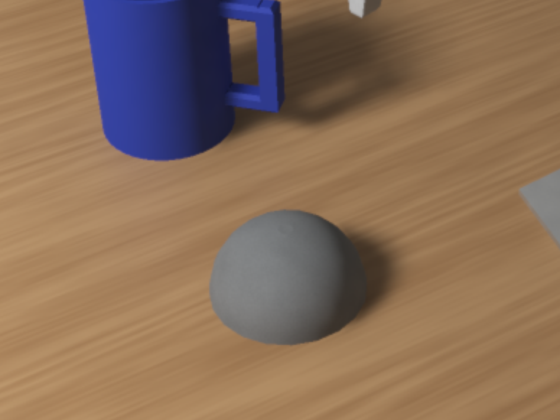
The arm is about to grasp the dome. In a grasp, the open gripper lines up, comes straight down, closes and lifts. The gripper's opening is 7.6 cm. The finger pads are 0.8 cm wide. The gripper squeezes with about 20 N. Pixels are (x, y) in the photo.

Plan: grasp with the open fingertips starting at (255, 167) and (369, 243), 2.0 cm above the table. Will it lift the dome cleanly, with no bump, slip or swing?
No.
